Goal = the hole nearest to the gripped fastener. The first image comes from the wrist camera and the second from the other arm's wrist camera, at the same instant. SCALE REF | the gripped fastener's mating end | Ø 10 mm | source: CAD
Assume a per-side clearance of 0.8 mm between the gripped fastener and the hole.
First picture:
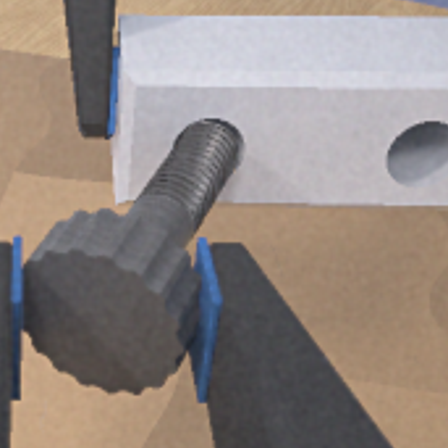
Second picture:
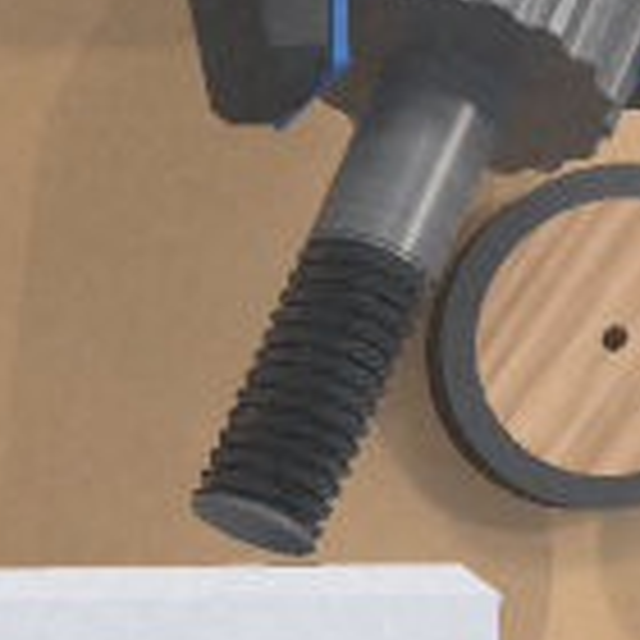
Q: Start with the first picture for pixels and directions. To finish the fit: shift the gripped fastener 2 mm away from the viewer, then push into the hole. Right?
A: No. Swing the gripped fastener's tail end 26 deg to the right, pivoting on its leading end. Then make that move, and push it straight in.
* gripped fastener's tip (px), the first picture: (210, 147)
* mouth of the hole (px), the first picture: (208, 152)
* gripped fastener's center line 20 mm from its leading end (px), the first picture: (163, 219)
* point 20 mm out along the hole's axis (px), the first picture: (223, 215)
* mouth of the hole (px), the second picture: (241, 566)
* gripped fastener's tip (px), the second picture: (250, 529)
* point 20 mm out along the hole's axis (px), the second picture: (246, 287)
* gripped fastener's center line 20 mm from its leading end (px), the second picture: (362, 278)
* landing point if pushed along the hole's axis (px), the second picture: (249, 566)
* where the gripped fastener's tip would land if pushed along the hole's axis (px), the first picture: (208, 140)
